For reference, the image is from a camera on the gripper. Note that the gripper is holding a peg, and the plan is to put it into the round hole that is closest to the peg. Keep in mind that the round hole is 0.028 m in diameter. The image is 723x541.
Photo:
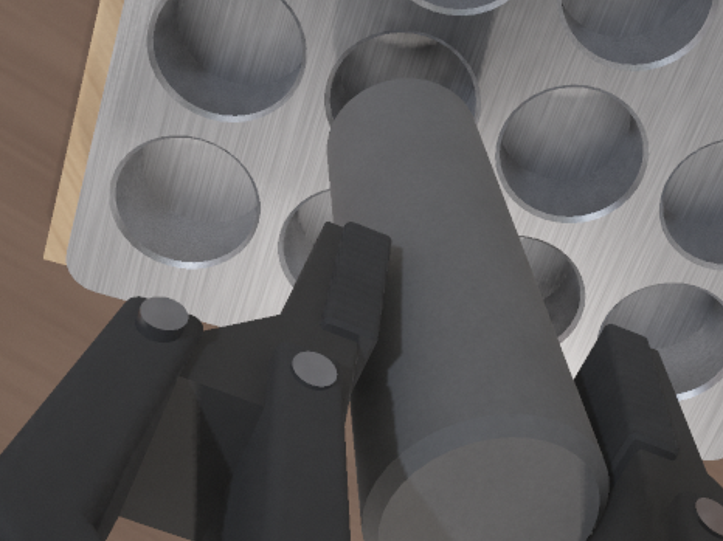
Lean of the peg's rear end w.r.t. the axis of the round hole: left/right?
right
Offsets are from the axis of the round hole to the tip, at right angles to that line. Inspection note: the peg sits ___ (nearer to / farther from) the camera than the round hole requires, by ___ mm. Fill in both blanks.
Farther from, 3.5 mm
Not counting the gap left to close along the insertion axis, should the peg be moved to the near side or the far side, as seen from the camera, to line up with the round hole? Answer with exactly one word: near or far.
near
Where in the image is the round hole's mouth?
(402, 103)
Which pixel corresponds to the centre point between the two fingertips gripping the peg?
(468, 340)
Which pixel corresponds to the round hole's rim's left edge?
(329, 92)
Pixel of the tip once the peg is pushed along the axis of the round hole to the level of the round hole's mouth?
(405, 121)
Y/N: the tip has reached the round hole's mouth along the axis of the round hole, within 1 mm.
no
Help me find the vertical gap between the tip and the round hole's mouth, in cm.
0.90 cm
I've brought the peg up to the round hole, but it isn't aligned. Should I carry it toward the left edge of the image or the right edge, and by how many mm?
The left edge, 1.0 mm
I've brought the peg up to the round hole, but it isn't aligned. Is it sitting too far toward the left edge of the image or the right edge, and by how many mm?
The right edge, 1.0 mm
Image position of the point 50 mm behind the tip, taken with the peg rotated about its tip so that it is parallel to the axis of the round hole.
(376, 305)
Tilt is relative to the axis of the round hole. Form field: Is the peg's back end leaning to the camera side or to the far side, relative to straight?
The back end leans 3° to the far side.
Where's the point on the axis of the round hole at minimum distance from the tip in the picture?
(399, 123)
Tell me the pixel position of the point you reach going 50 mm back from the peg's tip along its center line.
(445, 328)
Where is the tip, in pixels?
(402, 141)
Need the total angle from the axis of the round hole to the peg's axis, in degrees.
12°
